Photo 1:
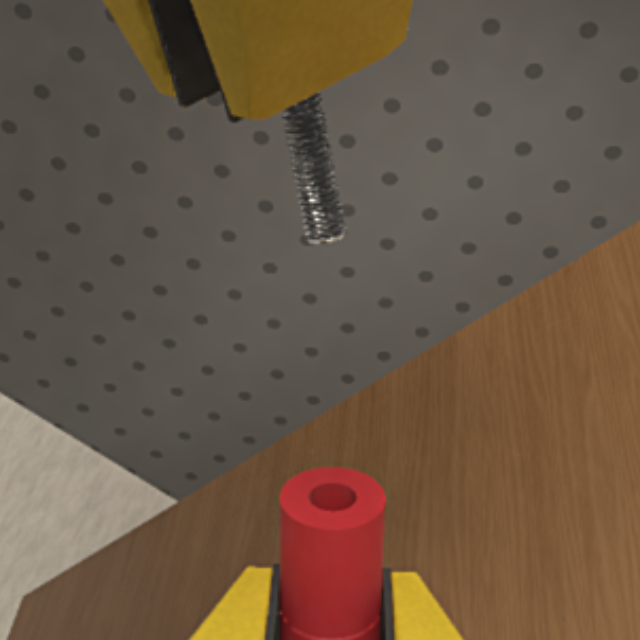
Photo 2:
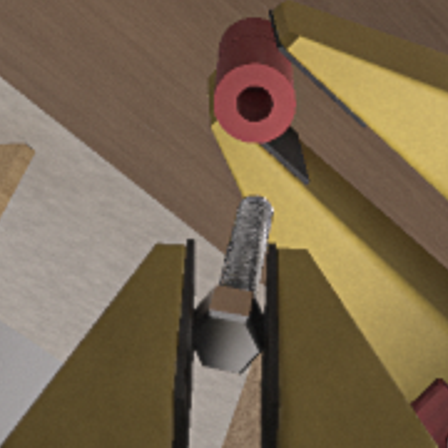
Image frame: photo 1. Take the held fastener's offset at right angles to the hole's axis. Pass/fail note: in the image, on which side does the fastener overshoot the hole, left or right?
Left
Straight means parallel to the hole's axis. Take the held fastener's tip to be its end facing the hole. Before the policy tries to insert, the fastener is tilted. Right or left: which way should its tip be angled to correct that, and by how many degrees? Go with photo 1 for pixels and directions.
Left, 11 degrees
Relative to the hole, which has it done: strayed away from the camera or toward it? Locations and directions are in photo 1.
toward
